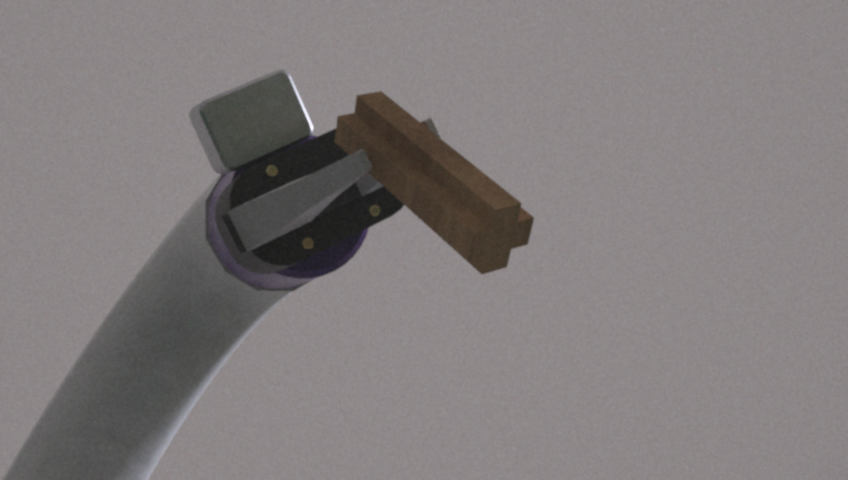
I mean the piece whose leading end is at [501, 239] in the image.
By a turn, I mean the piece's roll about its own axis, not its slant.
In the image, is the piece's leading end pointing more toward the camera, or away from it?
toward
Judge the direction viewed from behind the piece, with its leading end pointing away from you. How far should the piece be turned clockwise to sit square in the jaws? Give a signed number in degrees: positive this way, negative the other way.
15
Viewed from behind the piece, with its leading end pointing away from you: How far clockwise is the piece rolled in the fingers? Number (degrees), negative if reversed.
-15
